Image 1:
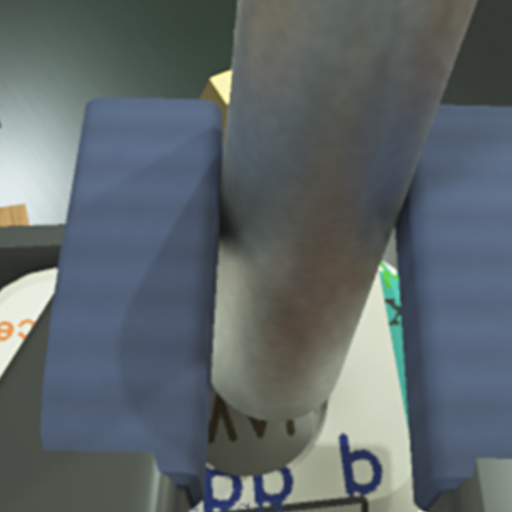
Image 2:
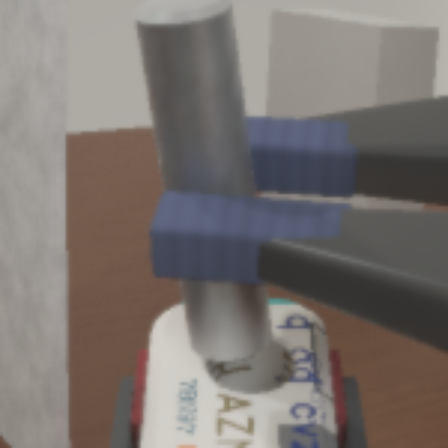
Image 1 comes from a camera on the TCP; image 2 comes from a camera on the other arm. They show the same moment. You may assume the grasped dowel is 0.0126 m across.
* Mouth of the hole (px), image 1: x=249, y=399
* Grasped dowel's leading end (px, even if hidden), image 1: x=272, y=359
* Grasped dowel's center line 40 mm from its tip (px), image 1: x=342, y=48
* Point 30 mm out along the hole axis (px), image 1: x=246, y=259
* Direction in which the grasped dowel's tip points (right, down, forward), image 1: [-0.11, 0.66, 0.74]
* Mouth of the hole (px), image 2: x=251, y=361
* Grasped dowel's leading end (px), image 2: x=232, y=343
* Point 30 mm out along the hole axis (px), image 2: x=253, y=191
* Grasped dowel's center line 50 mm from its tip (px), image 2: x=185, y=25
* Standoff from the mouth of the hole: 1.6 mm
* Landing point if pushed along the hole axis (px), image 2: x=232, y=351
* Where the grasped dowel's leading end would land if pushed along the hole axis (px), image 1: x=272, y=365

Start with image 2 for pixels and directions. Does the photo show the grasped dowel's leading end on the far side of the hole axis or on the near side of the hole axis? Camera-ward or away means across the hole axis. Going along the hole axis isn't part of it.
Far side

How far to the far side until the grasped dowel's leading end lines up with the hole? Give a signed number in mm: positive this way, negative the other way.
-2.4

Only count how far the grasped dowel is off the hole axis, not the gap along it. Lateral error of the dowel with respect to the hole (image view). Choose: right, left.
Left

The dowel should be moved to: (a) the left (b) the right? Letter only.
b

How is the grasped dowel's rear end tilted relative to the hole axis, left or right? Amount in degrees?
Left, 7°

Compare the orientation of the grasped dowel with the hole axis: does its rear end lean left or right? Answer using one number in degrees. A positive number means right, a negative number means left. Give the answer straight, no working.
-7

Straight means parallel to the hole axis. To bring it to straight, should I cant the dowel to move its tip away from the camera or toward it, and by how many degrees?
Tip away from the camera, 6°

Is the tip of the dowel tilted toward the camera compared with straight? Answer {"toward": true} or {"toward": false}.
{"toward": true}

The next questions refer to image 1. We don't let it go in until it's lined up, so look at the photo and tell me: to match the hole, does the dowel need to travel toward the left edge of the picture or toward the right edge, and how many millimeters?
Toward the left edge, 2.0 mm
